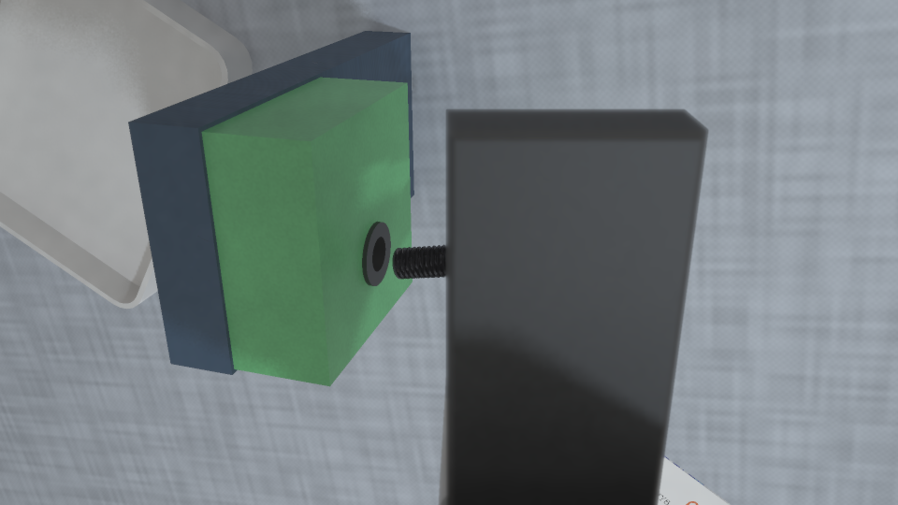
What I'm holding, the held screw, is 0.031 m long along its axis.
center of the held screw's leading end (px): (398, 263)
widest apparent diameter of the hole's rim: 35 px
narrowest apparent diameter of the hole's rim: 13 px
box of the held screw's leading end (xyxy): [392, 247, 404, 279]
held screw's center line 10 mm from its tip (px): (436, 261)
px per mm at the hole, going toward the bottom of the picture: 4.0
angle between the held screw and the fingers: 73°
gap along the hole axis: 6.5 mm
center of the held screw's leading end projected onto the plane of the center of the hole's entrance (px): (373, 260)

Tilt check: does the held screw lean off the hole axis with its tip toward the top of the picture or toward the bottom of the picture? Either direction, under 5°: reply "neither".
down

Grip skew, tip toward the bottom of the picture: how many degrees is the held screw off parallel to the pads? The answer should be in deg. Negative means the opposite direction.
11

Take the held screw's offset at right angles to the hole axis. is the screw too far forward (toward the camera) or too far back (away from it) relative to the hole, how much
too far forward, 3.2 mm

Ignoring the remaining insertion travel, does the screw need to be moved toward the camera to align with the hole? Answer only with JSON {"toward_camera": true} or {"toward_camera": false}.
{"toward_camera": false}

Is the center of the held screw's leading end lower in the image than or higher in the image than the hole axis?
lower

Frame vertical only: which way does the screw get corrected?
Toward the top

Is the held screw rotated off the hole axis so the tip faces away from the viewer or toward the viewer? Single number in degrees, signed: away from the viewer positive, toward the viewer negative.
5

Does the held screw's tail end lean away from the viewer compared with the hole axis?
no
